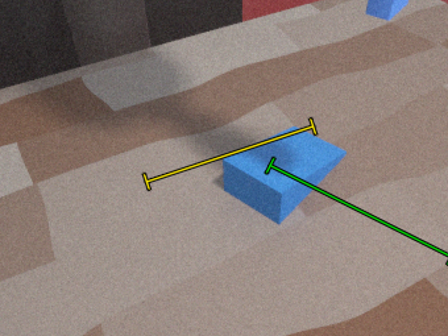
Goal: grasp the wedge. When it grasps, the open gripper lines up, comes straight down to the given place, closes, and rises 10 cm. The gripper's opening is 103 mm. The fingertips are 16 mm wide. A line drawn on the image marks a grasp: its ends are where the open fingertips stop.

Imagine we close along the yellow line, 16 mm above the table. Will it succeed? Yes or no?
No
